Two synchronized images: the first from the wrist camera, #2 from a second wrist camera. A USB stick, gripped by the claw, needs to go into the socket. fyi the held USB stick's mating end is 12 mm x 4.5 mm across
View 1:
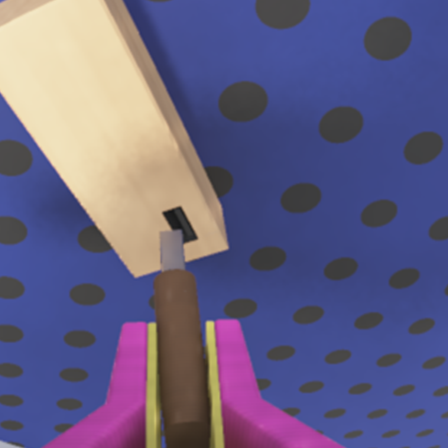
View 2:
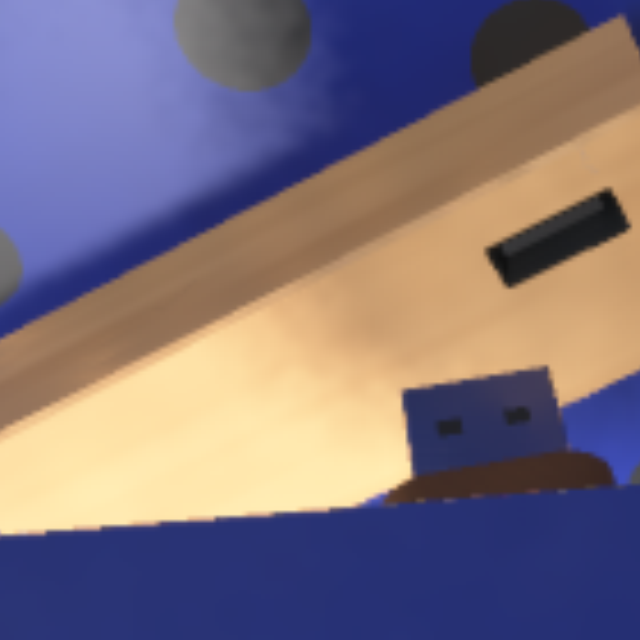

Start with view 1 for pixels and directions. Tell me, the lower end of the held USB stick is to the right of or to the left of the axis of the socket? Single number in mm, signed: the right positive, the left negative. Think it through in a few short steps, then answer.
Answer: Tip at (171, 250), socket at (180, 226)
Gap along the axis ≈ 16.1 mm
Pushed straight in, it lands at (167, 196)
Its miss has a component of 11.1 px to the left
Scale that way ≈ 4.4 px/mm
Offset = 11.1 / 4.4 = 2.5 mm
Final answer: -2.5
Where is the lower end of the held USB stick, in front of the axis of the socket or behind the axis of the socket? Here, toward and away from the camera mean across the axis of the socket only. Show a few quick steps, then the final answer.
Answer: View 1: tip at (171, 250), socket at (180, 226)
View 2: tip at (477, 397), socket at (557, 239)
Let g be the gap along the axis, d the offset away from view 1's camera, and s the offset to the right in view 1
s ≈ -2.5 mm
In view 1 it looks 4.7 mm out along the axis: 0.71 g + 0.7 d + 0.01 s = 4.7
In view 2 it looks -9.9 mm across the axis (right is positive): 0.99 d + 0.12 s = -9.9
Solving: g = 16.2 mm, d = -9.7 mm
Final answer: in front
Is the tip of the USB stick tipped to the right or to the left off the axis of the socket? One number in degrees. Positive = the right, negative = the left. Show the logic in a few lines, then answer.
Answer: Tip at (171, 250)
30 mm back along its center line: (182, 380)
If it were straight, that would be at (182, 380)
The difference has a component of 0.0 px to the right
At about 5.84 px/mm, that's 0.0 / 5.84 = 0.0 mm
Its back end leans asin(0.0 / 30) = 0° that way
Final answer: 0
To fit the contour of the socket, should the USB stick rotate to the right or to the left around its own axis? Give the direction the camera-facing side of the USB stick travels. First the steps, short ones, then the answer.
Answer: Across its tip, its midline runs from (160, 250) to (182, 249)
Matched to the socket, that would run from (160, 253) to (181, 247)
So it's rolled about 20° to the right
Final answer: left
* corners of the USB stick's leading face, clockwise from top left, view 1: (158, 230), (182, 228), (182, 268), (161, 270)
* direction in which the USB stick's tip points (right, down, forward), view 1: [-0.11, -0.83, 0.55]
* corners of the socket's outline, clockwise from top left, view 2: (482, 250), (610, 186), (632, 228), (508, 290)
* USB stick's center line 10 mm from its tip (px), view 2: (494, 479)
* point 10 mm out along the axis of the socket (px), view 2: (577, 305)
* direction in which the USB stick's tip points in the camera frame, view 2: [-0.19, -0.70, 0.69]
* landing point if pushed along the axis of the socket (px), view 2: (455, 284)
